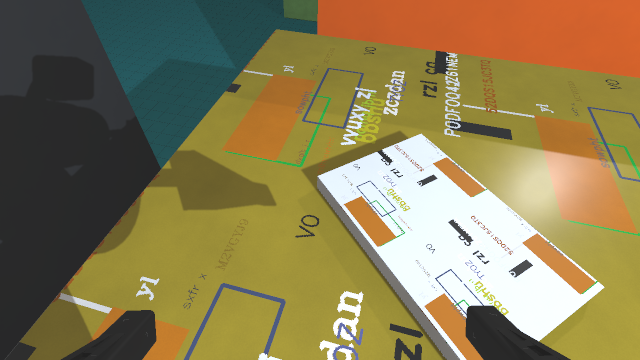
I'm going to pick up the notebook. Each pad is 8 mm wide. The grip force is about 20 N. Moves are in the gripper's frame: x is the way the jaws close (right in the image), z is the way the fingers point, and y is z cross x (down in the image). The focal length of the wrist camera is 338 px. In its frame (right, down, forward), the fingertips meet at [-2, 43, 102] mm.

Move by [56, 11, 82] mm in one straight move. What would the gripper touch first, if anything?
Nothing

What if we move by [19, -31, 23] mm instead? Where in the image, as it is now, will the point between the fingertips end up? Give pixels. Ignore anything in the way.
[366, 207]

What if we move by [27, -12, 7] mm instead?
[398, 274]
